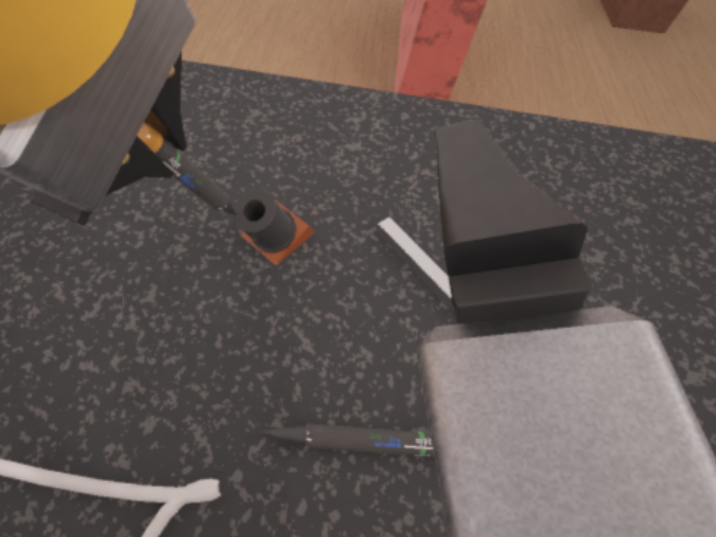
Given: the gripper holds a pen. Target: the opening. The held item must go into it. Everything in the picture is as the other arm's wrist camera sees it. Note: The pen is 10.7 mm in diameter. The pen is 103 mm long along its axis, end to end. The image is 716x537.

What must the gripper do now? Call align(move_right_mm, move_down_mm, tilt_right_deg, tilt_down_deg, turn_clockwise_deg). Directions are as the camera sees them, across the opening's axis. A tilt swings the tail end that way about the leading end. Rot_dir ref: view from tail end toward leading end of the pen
align(11.2, -1.3, 1, 0, 0)
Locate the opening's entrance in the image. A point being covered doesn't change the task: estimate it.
(253, 210)
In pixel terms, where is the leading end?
(235, 214)
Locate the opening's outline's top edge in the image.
(253, 199)
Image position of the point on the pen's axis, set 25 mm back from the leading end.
(218, 199)
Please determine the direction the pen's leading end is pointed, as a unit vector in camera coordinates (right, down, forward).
[0.33, 0.33, 0.88]
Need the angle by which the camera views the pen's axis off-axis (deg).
30
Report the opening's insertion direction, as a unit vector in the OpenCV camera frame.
[0.31, 0.33, 0.89]
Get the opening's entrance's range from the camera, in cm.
27.9 cm
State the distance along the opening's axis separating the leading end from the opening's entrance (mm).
0
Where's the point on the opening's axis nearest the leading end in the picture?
(253, 210)
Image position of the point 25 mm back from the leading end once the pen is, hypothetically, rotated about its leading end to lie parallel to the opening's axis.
(219, 200)
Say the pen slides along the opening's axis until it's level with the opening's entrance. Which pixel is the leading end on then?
(236, 214)
